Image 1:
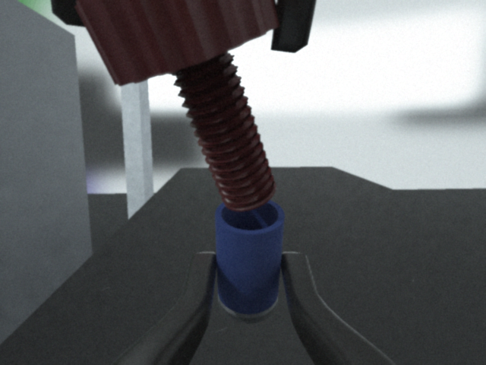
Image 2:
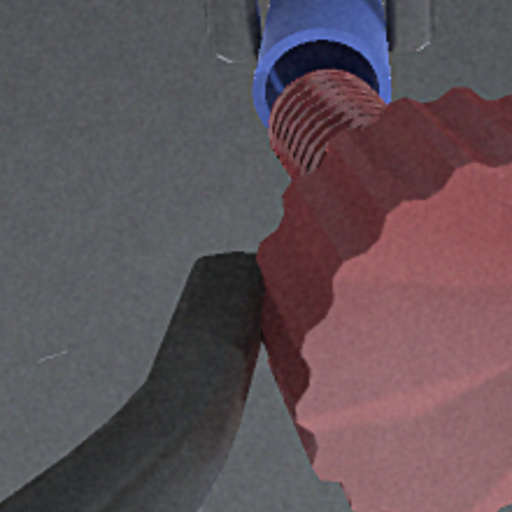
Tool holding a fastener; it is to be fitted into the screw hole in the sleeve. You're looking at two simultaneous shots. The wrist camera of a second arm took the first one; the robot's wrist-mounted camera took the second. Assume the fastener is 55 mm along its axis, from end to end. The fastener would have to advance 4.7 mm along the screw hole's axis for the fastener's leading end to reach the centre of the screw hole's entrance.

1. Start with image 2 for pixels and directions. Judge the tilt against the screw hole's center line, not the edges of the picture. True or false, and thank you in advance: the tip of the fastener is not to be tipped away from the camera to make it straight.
True
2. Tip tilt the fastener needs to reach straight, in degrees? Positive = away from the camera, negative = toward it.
-5°
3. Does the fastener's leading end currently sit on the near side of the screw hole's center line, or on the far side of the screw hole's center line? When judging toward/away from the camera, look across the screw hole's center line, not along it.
Far side
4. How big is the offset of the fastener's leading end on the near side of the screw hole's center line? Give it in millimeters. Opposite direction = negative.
-2.0
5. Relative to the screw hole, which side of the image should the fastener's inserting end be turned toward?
Right
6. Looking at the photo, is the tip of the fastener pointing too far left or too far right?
It's pointing too far left.
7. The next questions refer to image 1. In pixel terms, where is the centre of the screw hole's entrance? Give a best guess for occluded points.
[249, 213]
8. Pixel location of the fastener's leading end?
[250, 195]
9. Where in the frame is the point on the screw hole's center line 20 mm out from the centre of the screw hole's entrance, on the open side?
[251, 147]
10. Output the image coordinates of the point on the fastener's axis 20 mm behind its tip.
[226, 131]
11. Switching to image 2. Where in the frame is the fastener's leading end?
[322, 120]
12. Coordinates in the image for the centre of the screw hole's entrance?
[322, 92]
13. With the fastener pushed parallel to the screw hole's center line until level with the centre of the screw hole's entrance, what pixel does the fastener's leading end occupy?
[323, 105]
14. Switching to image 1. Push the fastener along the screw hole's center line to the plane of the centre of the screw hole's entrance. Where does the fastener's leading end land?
[249, 209]
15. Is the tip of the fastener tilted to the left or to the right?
The tip is tilted to the right.
